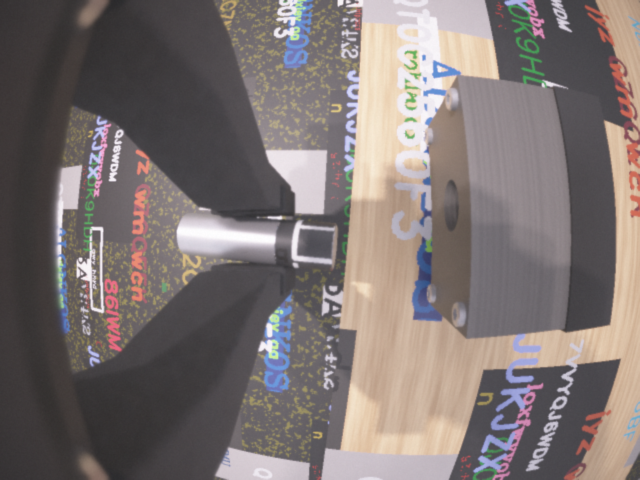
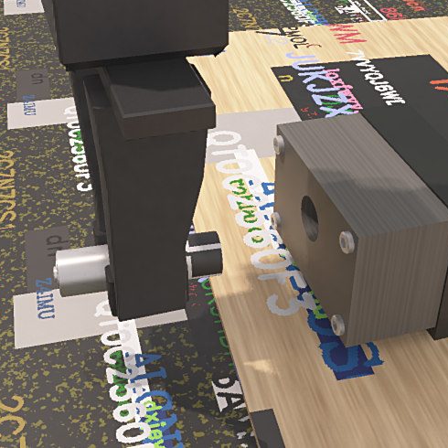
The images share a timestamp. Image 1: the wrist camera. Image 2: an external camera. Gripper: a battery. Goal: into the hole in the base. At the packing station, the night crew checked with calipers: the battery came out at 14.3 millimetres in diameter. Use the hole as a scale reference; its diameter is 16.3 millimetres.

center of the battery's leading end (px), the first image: [334, 247]
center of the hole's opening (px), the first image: [450, 205]
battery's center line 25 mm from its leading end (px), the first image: [255, 240]
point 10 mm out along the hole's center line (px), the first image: [420, 205]
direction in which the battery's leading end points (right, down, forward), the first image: [0.99, 0.09, -0.13]
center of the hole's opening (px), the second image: [309, 218]
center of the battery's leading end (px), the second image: [219, 252]
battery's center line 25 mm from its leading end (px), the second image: [140, 263]
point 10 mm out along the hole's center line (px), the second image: [282, 223]
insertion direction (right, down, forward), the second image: [0.95, -0.16, 0.28]
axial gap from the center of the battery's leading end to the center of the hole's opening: 36 mm
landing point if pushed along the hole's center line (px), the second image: [324, 233]
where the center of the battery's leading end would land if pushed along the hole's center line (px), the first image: [454, 247]

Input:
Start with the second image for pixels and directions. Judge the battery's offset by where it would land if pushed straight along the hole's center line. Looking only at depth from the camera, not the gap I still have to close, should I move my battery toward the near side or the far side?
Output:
Toward the far side.

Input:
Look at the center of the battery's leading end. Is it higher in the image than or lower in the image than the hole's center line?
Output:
lower

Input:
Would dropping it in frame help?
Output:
No

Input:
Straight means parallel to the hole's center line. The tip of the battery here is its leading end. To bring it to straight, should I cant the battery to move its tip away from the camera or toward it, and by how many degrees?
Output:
Tip away from the camera, 3.9°

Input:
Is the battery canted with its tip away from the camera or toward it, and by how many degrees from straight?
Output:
Tip toward the camera, 3.9°
